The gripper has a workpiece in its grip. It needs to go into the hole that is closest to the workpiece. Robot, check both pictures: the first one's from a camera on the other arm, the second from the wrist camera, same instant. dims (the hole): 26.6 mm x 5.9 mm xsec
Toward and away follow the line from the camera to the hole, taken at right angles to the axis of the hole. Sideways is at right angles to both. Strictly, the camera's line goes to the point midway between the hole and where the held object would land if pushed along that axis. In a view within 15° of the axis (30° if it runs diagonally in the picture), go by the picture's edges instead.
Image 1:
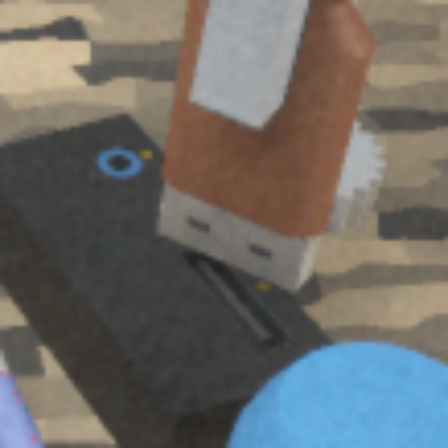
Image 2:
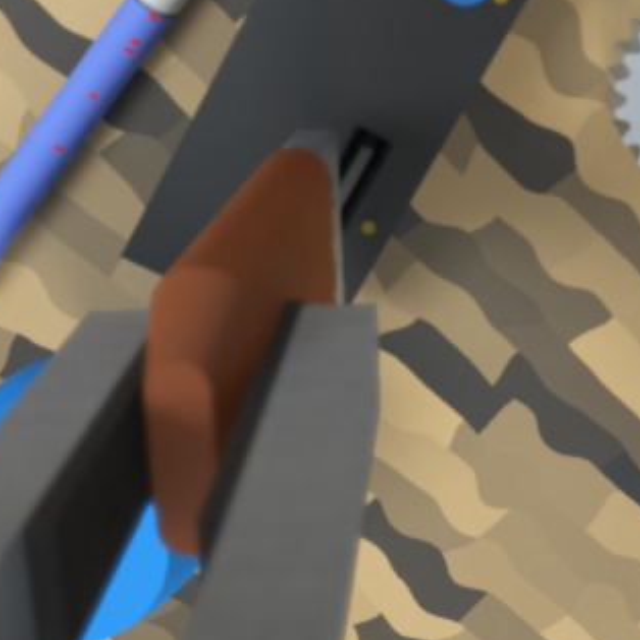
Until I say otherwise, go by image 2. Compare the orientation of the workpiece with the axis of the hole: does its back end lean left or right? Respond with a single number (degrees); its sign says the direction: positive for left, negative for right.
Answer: 3
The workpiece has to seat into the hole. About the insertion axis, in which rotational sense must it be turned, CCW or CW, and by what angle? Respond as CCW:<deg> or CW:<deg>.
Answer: CW:30
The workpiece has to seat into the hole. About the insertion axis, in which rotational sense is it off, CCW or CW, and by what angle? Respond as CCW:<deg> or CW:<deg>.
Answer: CCW:30
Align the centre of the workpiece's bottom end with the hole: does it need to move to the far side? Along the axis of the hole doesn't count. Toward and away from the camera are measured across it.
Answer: yes
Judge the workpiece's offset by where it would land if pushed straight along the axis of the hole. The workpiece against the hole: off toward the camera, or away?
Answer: toward the camera
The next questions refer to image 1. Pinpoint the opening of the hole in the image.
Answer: (233, 296)
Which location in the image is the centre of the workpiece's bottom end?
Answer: (232, 254)
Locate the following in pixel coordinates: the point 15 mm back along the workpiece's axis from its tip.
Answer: (246, 185)
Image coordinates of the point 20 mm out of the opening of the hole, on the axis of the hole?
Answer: (258, 205)
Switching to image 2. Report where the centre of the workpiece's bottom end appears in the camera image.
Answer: (321, 219)
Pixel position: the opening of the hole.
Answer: (334, 209)
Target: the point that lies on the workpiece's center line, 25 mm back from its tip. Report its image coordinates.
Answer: (273, 304)
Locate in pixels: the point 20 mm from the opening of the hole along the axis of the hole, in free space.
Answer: (311, 270)
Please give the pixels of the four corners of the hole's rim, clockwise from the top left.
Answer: (358, 125), (394, 143), (311, 290), (275, 273)
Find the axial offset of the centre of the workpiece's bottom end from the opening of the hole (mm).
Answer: 9 mm
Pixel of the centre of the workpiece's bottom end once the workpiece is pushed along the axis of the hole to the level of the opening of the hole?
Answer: (330, 196)
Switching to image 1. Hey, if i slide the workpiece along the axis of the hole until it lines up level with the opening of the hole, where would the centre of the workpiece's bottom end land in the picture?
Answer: (222, 292)
